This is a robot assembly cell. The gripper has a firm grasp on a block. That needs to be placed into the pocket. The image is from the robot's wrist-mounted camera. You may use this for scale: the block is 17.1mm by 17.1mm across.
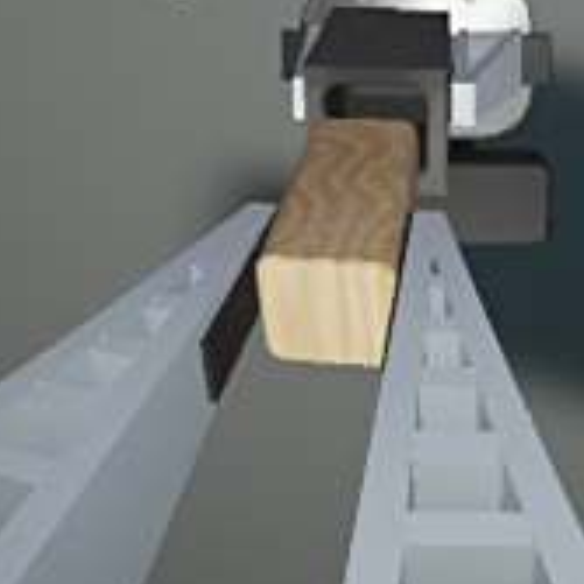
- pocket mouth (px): (374, 133)
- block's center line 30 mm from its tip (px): (339, 270)
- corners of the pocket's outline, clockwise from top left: (322, 85), (425, 88), (426, 178), (327, 174)
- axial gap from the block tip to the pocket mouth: 11.9 mm
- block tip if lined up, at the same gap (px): (367, 165)
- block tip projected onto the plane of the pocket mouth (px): (373, 132)
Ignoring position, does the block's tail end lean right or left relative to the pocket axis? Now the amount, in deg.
0.0°
